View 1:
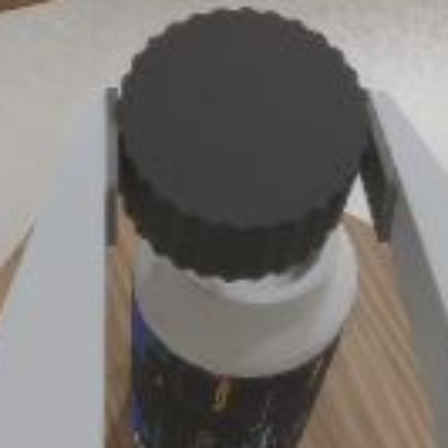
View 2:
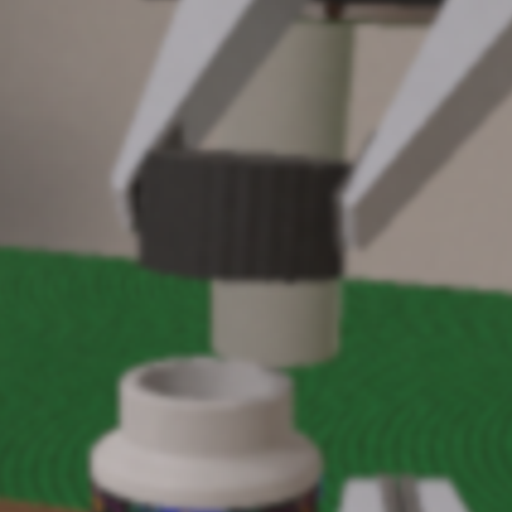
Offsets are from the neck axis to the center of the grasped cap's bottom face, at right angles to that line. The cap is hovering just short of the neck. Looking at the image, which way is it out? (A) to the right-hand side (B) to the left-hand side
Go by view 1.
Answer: B

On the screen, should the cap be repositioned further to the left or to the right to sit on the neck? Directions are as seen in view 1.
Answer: It should be repositioned further to the right.

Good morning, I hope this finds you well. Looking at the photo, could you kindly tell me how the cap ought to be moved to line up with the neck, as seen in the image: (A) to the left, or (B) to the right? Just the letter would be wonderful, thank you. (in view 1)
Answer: B

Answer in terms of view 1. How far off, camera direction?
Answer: 3 mm too close to the camera.

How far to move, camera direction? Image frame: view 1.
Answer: 3 mm away from the camera.

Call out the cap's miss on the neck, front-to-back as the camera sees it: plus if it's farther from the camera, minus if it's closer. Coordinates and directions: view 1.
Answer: -3 mm

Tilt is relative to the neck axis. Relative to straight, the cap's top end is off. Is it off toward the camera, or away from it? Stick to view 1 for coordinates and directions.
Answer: toward

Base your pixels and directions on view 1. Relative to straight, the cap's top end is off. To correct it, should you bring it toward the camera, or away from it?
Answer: away
